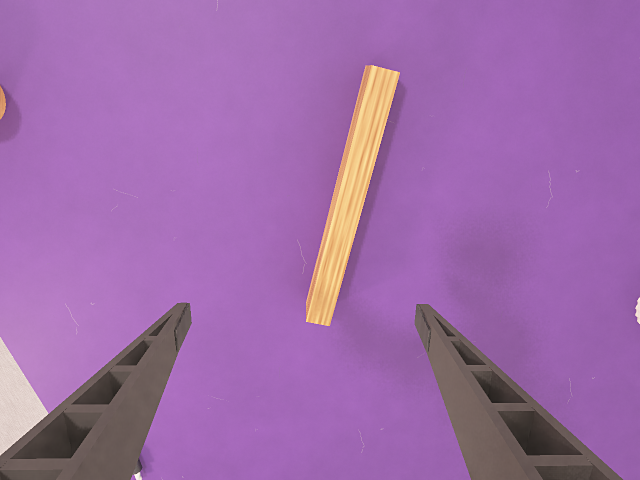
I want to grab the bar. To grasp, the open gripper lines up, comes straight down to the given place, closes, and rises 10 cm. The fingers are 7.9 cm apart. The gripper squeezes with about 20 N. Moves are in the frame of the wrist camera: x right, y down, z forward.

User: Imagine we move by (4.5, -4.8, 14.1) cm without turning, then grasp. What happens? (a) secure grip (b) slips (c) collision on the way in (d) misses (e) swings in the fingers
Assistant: a
